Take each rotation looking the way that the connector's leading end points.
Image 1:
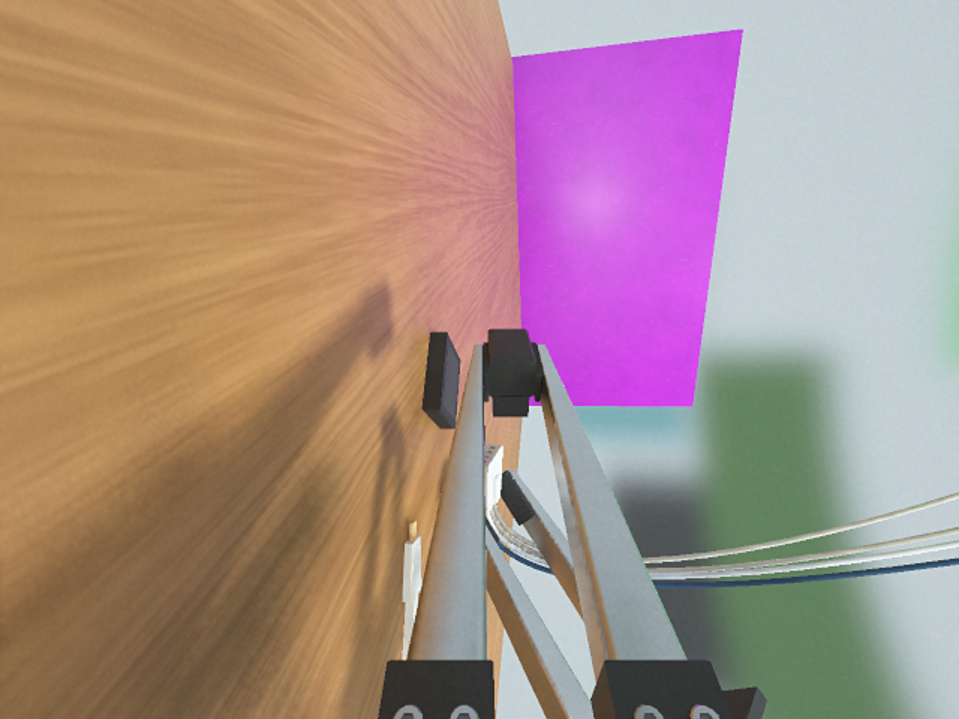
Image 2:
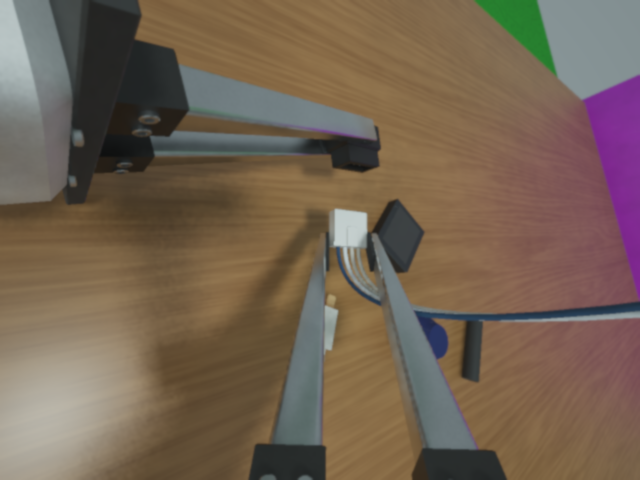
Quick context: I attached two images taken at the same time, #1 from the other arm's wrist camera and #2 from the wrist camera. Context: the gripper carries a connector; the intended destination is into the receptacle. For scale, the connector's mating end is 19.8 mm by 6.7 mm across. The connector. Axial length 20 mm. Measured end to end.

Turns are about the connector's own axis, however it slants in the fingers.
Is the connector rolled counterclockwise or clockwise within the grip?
Clockwise

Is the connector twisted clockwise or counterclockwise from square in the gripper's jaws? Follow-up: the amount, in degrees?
Clockwise, 25°

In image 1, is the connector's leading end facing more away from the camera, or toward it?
Toward
